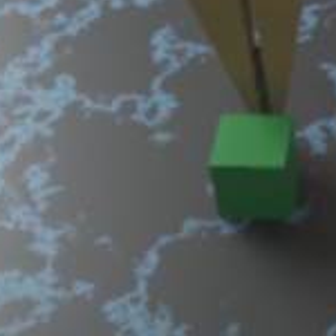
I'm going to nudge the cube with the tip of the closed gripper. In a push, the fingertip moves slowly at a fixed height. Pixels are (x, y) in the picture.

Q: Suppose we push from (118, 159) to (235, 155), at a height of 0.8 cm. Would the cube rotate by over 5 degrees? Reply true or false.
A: true
